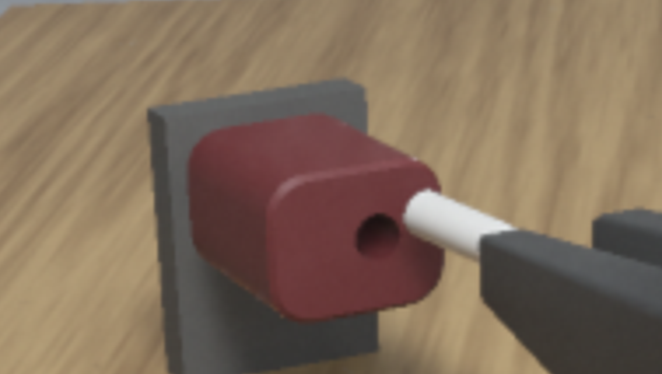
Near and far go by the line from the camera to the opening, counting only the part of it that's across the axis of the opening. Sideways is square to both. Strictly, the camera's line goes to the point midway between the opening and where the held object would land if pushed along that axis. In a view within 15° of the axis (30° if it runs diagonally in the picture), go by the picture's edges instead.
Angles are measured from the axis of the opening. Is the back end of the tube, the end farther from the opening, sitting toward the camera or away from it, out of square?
Away from it
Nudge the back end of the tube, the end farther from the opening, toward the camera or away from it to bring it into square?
Toward the camera
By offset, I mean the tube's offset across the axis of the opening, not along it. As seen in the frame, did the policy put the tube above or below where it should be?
Above
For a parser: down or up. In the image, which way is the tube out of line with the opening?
up
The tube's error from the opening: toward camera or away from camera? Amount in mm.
Away from camera, 2.8 mm.
